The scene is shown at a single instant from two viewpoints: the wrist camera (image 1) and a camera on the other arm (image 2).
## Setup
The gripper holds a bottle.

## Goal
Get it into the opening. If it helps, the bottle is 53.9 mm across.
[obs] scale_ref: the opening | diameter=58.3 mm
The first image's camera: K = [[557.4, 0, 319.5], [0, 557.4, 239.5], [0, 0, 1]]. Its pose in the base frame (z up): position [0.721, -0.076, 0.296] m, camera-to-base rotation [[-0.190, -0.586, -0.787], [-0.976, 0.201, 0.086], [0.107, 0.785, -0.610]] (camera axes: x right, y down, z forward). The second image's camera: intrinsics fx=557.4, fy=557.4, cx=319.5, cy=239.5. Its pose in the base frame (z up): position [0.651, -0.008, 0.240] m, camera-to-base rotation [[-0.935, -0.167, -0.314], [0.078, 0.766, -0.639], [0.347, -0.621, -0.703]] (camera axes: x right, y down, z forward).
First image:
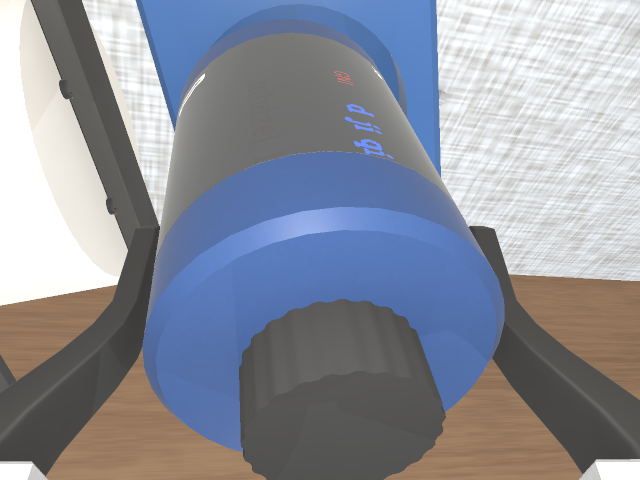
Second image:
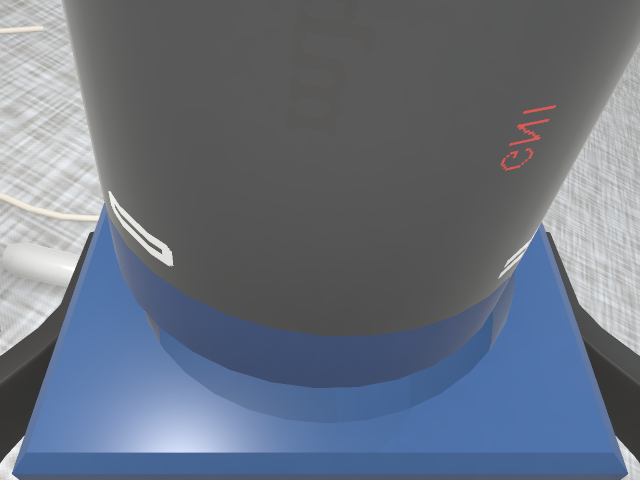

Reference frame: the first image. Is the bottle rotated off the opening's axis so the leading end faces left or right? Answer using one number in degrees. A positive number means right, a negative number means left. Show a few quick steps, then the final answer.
Leading end at [286, 124]
50 mm back along its center line: [308, 245]
If it were straight, that would be at [281, 222]
The difference has a component of 27.7 px right
At about 5.43 px/mm, that's 27.7 / 5.43 = 5.1 mm
Its tail end leans asin(5.1 / 50) = 6° that way, so its leading end points left
Final answer: -6
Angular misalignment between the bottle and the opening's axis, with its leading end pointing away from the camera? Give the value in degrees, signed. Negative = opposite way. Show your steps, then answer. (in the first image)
Leading end at [286, 124]
50 mm back along its center line: [308, 245]
If it were straight, that would be at [281, 222]
The difference has a component of 23.2 px farther from the camera
At about 4.62 px/mm, that's 23.2 / 4.62 = 5.0 mm
Its tail end leans asin(5.0 / 50) = 6° that way, so its leading end points closer to the camera
Final answer: -6
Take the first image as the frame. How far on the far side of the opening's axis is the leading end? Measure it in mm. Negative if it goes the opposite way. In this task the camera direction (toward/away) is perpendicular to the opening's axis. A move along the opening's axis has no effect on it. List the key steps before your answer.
The first image: leading end at [286, 124], opening at [299, 119]
The second image: leading end at [313, 226], opening at [326, 242]
Let g be the gap along the axis, d the offset away from the first image's camera, and s the offset to the right in the first image
s ≈ -3.5 mm
In the first image it looks 1.2 mm out along the axis: 0.34 g + 0.94 d + 0.03 s = 1.2
In the second image it looks 2.3 mm out along the axis: 0.64 g - 0.13 d + 0.76 s = 2.3
Solving: g = 7.5 mm, d = -1.3 mm
Final answer: -1.3
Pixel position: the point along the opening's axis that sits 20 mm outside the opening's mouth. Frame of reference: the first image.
[299, 148]
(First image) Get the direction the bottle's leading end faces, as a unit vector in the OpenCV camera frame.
[-0.13, -0.61, 0.78]
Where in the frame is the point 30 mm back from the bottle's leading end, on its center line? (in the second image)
[344, 23]
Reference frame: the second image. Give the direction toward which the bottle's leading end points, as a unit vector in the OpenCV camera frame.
[-0.12, 0.70, 0.71]
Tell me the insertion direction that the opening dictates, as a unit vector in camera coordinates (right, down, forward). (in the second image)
[0.00, 0.64, 0.77]
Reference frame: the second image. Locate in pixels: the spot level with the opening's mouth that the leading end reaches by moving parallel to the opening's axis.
[313, 258]
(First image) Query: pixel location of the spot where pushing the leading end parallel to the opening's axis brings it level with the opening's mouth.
[286, 114]
